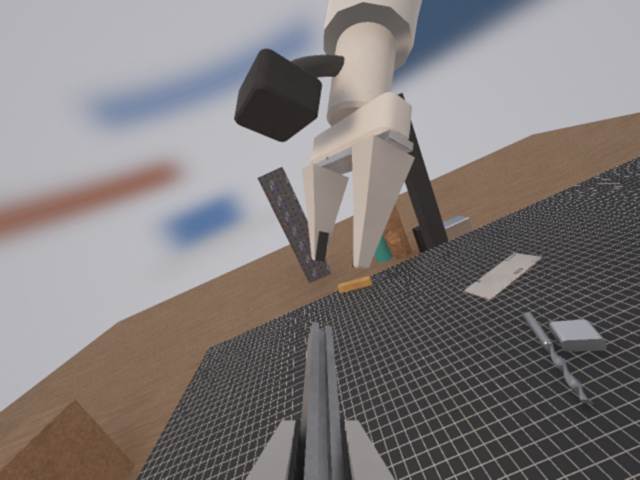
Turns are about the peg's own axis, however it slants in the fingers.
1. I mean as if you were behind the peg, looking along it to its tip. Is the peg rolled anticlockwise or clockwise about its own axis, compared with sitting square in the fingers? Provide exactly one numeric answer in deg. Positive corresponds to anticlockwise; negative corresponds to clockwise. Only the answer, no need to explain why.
-15

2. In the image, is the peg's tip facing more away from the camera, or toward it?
away

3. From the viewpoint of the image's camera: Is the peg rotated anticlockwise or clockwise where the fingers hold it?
clockwise
